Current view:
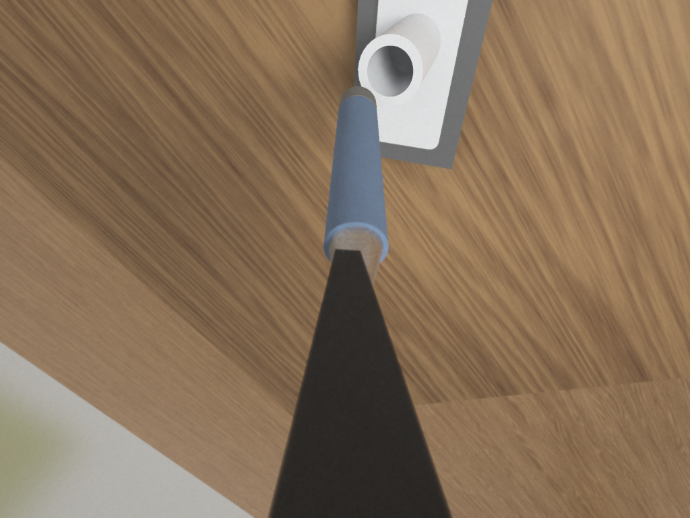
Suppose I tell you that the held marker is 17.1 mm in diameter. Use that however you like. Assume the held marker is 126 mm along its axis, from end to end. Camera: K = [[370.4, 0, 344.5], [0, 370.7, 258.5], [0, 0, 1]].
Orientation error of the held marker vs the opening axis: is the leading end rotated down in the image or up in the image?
Up
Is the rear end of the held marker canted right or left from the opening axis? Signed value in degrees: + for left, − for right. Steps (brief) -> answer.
Leading end at [357, 105]
50 mm back along its center line: [357, 157]
If it were straight, that would be at [318, 148]
The difference has a component of 36.7 px right
At about 2.64 px/mm, that's 36.7 / 2.64 = 13.9 mm
Its rear end leans asin(13.9 / 50) = 16° that way, so its leading end points left
So: -16
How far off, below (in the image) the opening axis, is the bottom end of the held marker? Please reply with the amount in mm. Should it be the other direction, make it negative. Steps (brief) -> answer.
Leading end at [357, 105], opening at [389, 72]
Gap along the axis ≈ 4.8 mm
Pushed straight in, it lands at [360, 101]
Its miss has a component of 32.2 px down in the image
Scale that way ≈ 2.34 px/mm
Offset = 32.2 / 2.34 = 13.8 mm
So: 13.8
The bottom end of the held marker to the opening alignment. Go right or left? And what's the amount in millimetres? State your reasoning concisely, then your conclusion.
Leading end at [357, 105], opening at [389, 72]
Gap along the axis ≈ 4.8 mm
Pushed straight in, it lands at [360, 101]
Its miss has a component of 27.7 px left
Scale that way ≈ 2.15 px/mm
Offset = 27.7 / 2.15 = 12.9 mm
So: Right, 12.9 mm
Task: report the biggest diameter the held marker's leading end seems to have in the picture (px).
33 px
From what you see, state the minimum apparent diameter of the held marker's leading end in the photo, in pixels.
33 px
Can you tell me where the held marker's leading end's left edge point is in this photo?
[341, 105]
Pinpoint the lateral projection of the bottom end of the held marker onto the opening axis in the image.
[387, 74]
